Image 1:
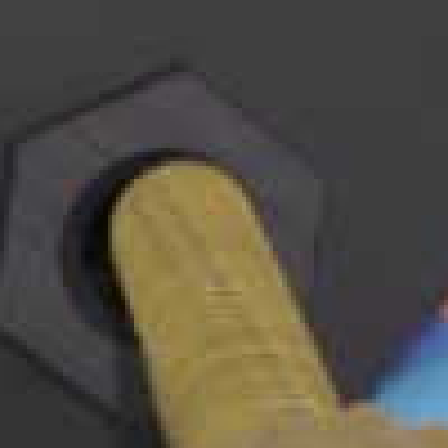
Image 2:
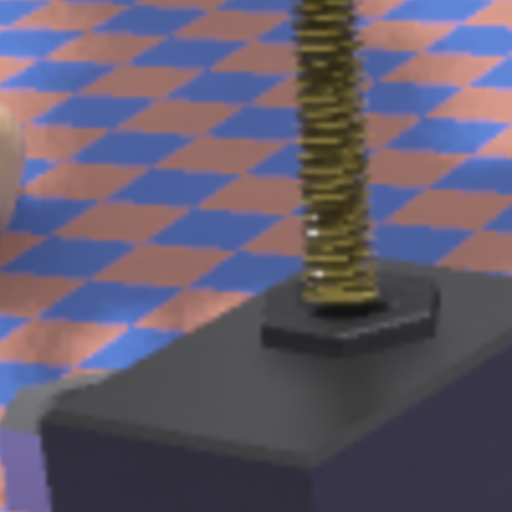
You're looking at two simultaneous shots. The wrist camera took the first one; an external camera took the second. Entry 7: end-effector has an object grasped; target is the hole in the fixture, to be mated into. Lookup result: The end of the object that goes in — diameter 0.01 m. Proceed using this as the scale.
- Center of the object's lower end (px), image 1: x=181, y=227
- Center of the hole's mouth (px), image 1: x=161, y=252
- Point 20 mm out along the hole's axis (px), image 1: x=222, y=303
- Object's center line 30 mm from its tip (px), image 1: x=246, y=408
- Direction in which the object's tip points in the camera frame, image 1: [0.01, -0.46, 0.89]
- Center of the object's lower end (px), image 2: x=340, y=297
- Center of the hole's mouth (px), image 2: x=349, y=300
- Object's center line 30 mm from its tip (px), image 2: x=328, y=60
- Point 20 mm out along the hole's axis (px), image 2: x=333, y=150
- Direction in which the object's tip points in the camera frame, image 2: [0.02, 0.96, 0.28]
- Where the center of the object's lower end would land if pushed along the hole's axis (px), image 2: x=341, y=305
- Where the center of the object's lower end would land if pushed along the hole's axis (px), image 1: x=178, y=225

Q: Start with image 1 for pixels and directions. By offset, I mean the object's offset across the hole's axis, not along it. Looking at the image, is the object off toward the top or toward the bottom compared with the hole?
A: It's off toward the top of the image.

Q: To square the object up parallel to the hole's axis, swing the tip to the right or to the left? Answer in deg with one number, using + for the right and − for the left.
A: -3

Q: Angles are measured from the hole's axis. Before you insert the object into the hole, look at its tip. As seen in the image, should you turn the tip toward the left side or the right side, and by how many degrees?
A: The left side, 3 degrees

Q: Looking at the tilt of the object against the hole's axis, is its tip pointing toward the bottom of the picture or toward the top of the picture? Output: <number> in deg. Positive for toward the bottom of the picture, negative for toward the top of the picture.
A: -12

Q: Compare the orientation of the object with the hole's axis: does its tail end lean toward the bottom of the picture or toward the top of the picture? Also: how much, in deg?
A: Down, 12°

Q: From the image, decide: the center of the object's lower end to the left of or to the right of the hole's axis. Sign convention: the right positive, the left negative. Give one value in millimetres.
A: 1.1

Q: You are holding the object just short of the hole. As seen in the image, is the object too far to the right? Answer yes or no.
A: Yes
